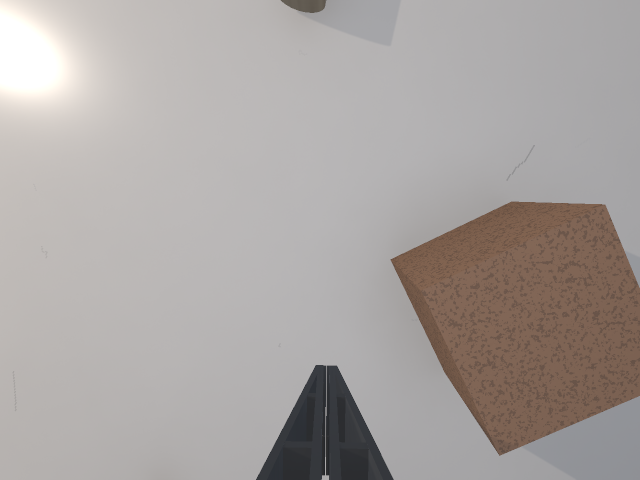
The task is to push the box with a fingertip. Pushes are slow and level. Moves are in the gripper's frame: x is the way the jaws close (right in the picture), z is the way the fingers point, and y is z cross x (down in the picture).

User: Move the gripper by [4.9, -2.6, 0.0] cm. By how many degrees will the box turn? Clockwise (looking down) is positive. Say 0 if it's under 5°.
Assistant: 14

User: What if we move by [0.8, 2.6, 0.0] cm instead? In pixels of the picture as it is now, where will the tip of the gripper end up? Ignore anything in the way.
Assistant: [347, 444]

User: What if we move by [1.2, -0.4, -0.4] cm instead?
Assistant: [358, 376]

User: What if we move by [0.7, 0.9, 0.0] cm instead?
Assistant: [344, 403]

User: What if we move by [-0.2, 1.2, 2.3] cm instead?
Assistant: [322, 379]
